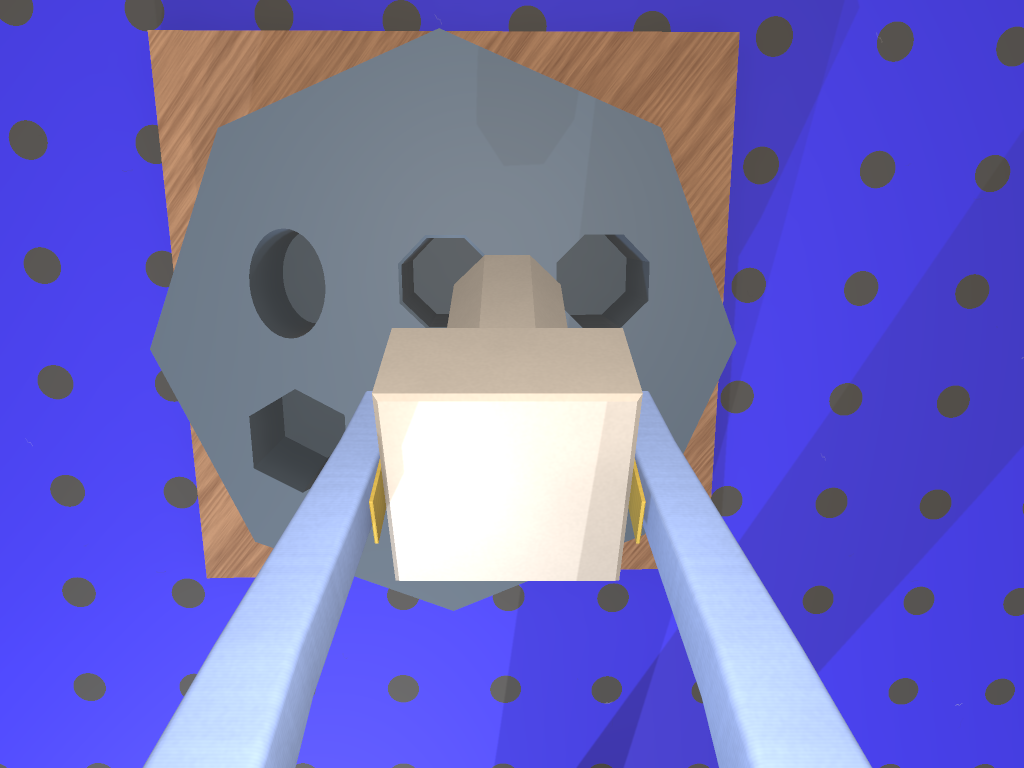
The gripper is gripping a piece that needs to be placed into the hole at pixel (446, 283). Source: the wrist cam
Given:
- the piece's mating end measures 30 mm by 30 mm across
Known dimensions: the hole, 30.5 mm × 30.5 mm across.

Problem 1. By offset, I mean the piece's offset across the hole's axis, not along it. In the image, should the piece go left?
Yes
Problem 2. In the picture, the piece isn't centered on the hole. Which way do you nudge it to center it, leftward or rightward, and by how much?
Leftward, 20 mm
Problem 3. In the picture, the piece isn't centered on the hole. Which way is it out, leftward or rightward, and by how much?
Rightward, 20 mm
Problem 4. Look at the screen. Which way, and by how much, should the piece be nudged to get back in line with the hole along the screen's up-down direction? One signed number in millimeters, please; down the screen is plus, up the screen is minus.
-3 mm
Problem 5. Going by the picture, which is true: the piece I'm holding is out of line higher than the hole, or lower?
lower
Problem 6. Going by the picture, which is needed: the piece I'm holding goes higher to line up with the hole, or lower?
higher
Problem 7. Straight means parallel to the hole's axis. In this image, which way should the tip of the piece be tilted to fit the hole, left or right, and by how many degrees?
Left, 2 degrees
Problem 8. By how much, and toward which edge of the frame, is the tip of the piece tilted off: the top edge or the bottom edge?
20° toward the top edge
